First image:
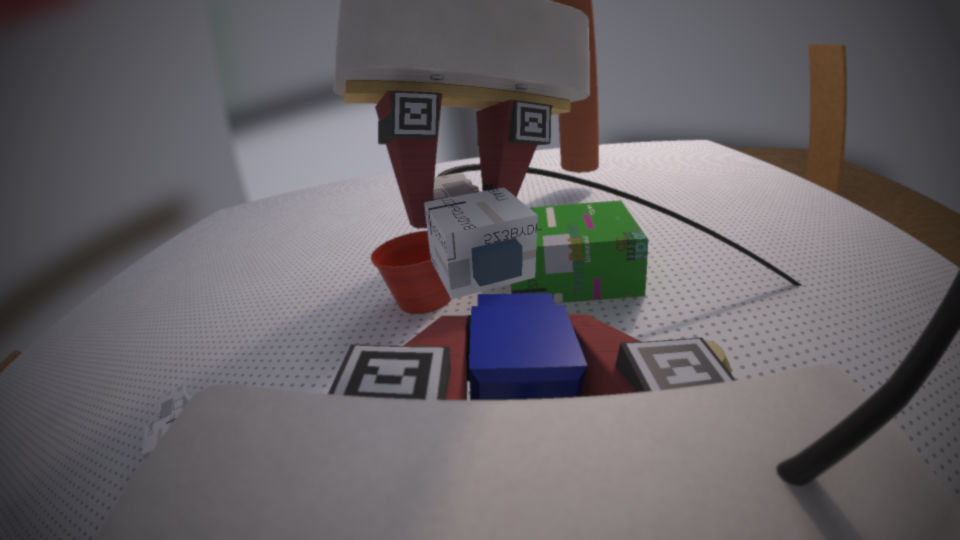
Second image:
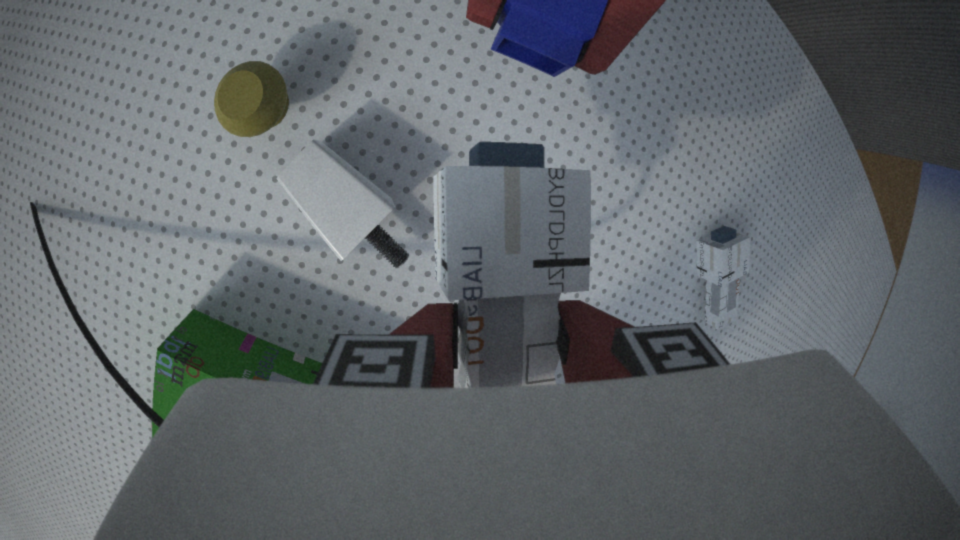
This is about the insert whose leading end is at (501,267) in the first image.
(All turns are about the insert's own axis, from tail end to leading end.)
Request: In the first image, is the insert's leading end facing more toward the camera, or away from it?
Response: toward

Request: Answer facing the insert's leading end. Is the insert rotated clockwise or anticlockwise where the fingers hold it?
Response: anticlockwise

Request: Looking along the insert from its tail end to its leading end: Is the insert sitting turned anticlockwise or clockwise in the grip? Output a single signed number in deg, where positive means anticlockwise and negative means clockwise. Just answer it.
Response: -10.4
